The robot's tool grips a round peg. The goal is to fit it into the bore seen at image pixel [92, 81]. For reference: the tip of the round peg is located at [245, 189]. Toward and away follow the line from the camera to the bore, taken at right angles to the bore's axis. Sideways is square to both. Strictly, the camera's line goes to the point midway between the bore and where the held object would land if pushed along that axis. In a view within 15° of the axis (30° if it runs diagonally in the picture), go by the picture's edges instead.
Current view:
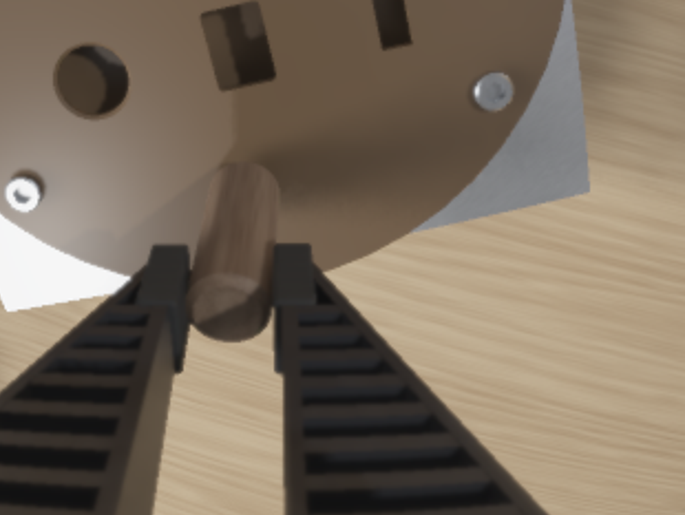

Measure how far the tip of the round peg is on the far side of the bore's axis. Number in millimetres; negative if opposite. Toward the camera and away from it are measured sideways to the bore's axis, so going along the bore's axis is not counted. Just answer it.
+8.8

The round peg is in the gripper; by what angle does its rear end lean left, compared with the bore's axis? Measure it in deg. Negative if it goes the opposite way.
0

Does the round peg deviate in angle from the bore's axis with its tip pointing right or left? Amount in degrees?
0°

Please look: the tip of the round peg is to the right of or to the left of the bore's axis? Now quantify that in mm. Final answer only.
Right, 31.0 mm

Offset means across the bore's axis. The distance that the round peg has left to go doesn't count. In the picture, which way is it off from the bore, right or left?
right

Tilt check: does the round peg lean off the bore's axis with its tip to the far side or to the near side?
Near side

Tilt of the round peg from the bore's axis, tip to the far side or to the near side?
Near side
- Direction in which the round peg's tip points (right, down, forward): [0.03, -0.44, 0.90]
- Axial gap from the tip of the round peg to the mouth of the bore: 1.5 mm
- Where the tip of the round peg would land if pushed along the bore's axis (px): [245, 185]
